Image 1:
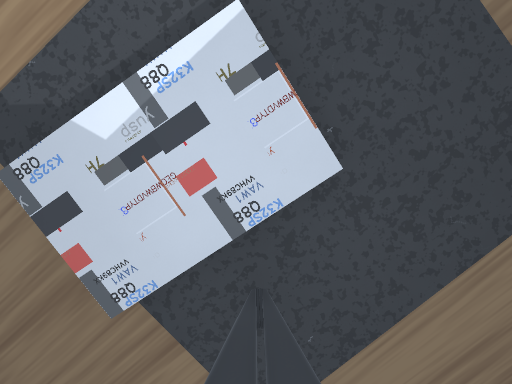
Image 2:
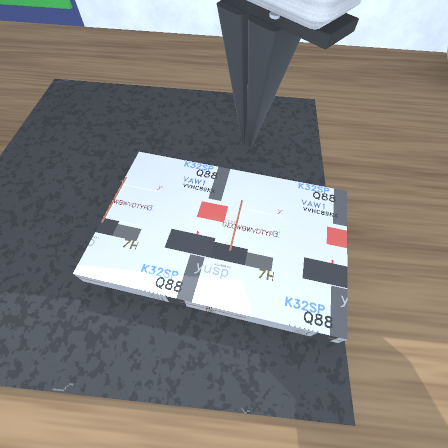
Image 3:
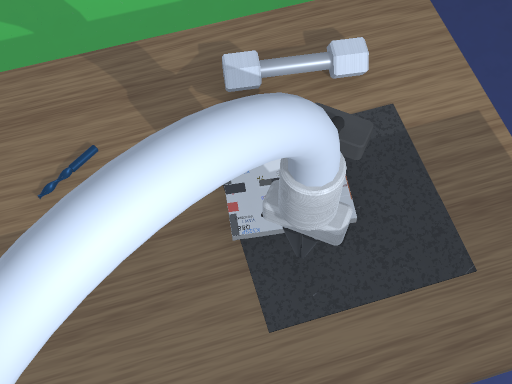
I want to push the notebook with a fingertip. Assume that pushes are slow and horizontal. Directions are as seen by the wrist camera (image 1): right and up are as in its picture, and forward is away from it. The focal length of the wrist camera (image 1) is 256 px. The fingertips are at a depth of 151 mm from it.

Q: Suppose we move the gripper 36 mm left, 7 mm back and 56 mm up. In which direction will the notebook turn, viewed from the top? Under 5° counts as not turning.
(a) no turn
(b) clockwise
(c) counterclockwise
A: a
